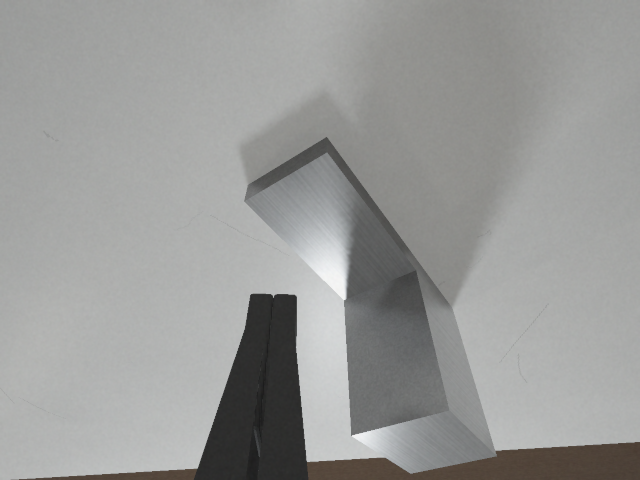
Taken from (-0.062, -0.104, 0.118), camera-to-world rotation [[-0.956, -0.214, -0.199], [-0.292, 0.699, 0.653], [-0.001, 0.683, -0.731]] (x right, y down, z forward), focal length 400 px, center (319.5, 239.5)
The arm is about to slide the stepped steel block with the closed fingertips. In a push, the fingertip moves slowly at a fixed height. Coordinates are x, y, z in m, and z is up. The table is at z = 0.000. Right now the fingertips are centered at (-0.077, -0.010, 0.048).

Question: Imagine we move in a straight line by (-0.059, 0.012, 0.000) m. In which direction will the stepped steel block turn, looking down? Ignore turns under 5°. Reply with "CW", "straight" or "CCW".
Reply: CW

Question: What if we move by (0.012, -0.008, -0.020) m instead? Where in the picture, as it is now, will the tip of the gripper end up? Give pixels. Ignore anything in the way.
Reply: (248, 236)
